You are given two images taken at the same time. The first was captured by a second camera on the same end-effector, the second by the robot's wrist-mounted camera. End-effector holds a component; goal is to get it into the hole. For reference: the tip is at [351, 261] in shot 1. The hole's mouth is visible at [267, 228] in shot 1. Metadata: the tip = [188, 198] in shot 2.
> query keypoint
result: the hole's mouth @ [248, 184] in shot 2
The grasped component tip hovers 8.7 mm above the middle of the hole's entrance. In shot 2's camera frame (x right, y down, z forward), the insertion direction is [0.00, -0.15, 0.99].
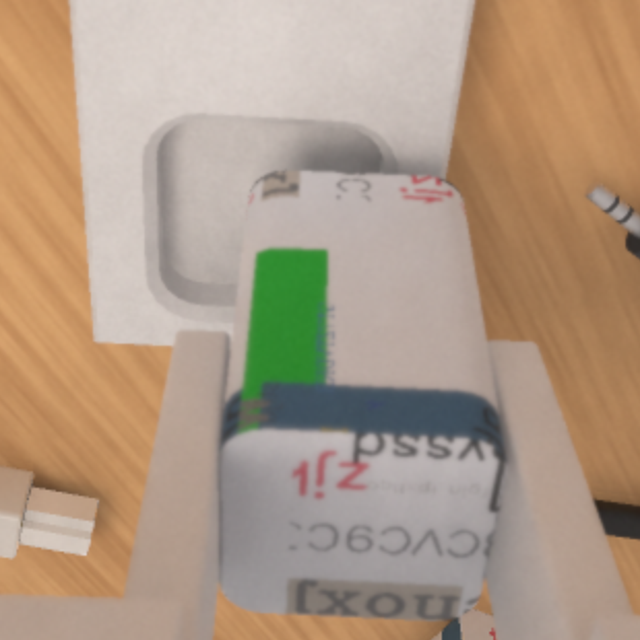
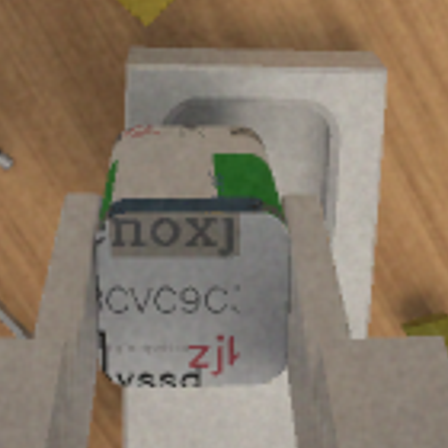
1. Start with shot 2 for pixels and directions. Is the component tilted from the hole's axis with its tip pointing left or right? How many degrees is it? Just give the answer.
left, 0.8 degrees
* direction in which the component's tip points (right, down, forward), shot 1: [0.04, -0.63, 0.78]
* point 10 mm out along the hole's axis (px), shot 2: [251, 199]
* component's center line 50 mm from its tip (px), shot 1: [355, 501]
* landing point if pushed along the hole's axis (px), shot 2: [188, 185]
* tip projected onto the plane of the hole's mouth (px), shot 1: [349, 230]
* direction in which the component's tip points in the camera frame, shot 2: [-0.02, -0.15, 0.99]
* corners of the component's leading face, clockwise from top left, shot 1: [251, 169], [464, 178], [440, 343], [249, 334]
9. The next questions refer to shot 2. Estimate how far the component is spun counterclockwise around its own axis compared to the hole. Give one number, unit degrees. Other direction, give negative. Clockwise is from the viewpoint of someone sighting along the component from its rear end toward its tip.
1.4
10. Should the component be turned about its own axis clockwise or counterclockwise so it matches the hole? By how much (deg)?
clockwise, 1.4 degrees
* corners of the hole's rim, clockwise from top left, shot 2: [169, 105], [333, 108], [324, 260], [166, 258]
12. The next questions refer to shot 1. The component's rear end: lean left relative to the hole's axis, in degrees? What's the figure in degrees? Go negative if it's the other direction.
0.8
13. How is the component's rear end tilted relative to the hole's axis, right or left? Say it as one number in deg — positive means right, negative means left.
-0.8
